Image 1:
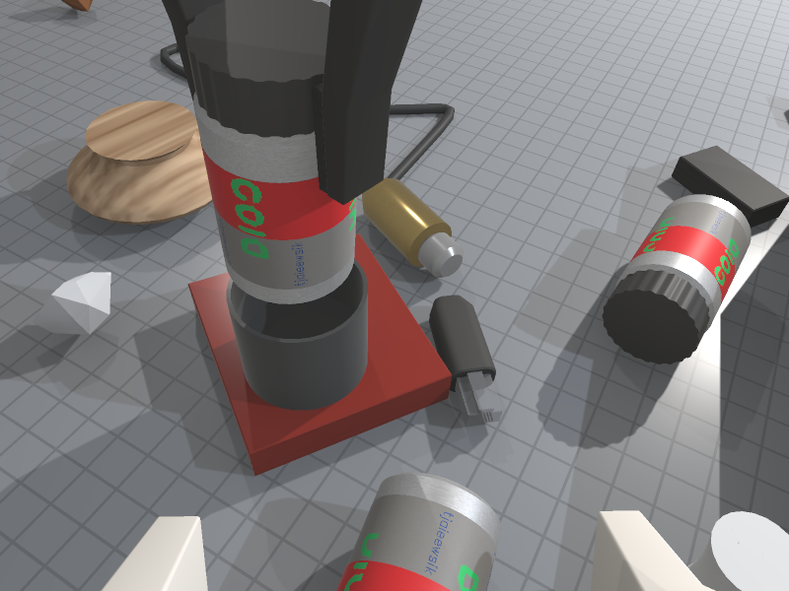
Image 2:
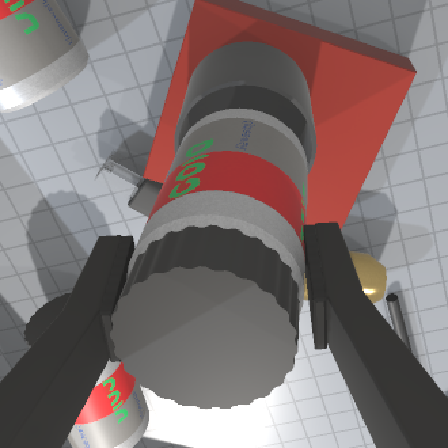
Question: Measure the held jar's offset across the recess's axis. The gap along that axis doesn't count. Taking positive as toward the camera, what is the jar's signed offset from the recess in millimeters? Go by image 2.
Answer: +1.3 mm
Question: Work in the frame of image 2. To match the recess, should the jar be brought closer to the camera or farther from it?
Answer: Farther
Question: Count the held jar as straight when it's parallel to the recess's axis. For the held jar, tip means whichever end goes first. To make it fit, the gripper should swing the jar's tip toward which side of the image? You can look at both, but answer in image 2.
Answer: Left
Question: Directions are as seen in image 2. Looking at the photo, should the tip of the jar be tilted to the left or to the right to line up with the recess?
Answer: To the left.
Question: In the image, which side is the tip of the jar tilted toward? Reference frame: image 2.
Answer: Right
